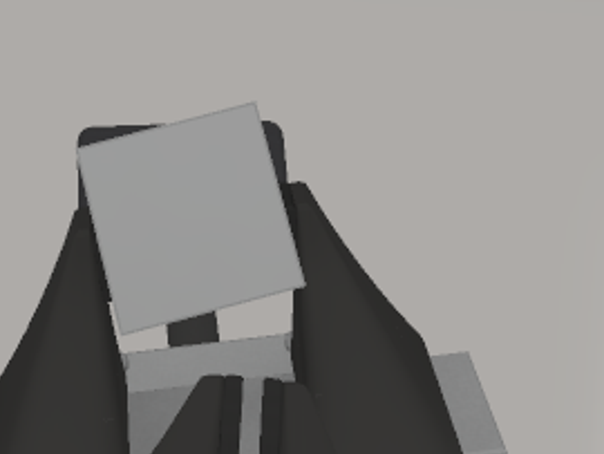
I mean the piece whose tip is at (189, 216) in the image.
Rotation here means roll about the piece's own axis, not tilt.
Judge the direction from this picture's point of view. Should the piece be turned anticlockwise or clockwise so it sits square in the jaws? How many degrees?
Clockwise, 8°
